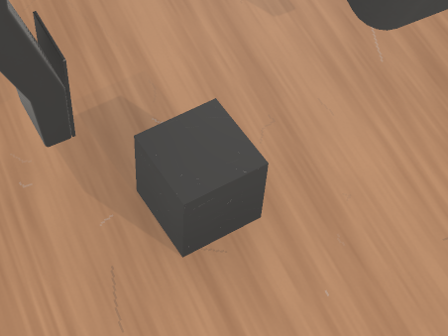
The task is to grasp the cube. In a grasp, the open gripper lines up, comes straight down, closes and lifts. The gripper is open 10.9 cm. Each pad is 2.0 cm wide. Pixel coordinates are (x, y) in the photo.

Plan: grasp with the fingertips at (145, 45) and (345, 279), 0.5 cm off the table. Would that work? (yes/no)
yes
